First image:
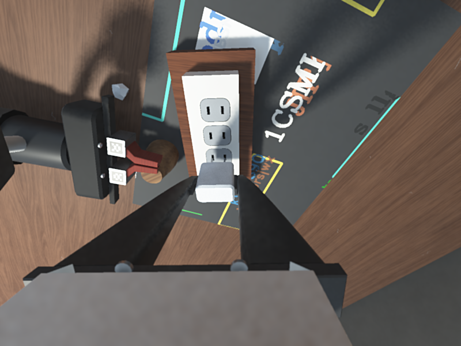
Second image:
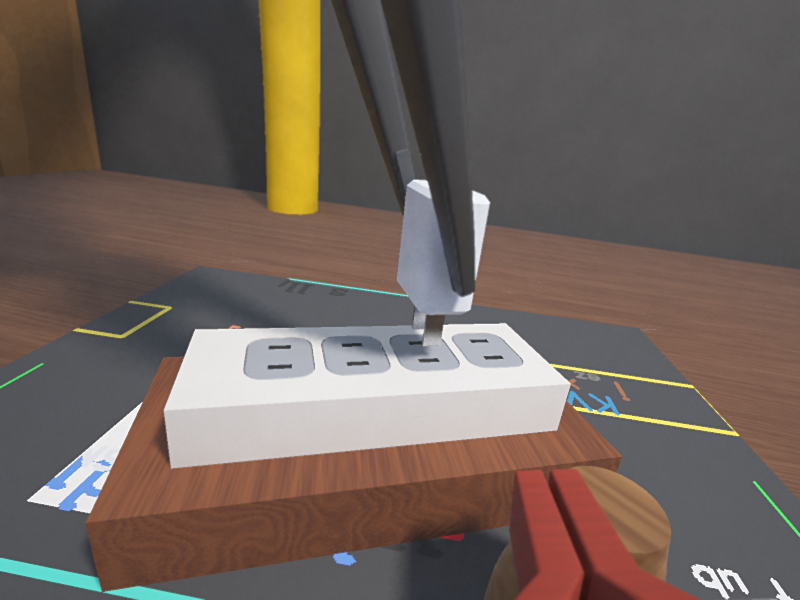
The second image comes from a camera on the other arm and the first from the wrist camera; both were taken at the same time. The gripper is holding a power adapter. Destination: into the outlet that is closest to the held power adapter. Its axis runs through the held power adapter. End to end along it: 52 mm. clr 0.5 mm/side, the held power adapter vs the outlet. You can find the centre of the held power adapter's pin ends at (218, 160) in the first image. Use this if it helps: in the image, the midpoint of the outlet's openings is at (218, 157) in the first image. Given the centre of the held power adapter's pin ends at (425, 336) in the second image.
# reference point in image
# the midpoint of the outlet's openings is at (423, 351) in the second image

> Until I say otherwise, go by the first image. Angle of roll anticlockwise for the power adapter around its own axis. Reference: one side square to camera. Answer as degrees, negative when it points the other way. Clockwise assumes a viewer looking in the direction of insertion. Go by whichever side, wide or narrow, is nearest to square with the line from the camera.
8
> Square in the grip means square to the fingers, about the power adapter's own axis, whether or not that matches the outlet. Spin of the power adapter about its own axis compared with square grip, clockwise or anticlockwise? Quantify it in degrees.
0 degrees
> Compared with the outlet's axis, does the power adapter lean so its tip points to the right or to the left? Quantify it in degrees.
0 degrees
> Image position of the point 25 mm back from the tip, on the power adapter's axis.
(217, 175)
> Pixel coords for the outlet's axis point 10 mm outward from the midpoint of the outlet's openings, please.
(218, 162)
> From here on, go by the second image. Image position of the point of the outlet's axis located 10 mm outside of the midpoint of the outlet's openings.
(426, 326)
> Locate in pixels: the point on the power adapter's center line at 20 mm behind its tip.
(432, 284)
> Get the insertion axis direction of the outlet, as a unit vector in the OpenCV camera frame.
[-0.10, 0.92, 0.37]
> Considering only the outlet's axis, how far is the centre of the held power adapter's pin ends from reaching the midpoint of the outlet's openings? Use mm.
5.8 mm
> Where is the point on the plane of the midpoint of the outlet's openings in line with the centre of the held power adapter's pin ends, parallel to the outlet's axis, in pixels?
(423, 351)
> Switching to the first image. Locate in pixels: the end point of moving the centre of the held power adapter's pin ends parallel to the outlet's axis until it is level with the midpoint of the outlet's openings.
(218, 157)
